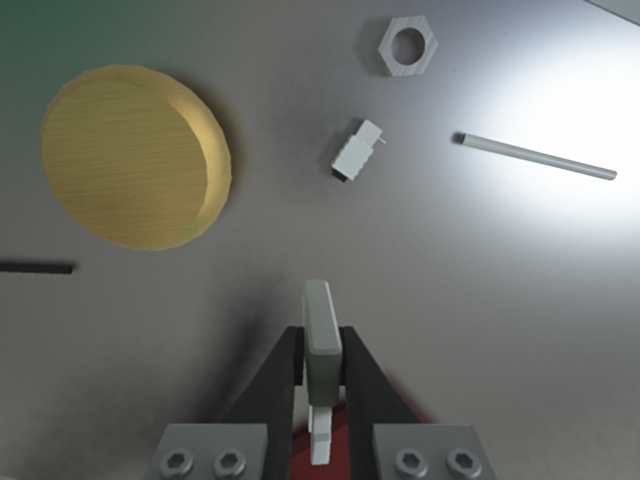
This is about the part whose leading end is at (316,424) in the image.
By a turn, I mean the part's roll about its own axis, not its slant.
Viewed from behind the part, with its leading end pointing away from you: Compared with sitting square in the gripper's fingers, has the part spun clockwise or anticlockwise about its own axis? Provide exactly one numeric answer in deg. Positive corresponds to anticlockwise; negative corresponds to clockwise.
+5
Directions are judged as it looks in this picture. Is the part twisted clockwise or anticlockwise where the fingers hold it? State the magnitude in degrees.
5° anticlockwise
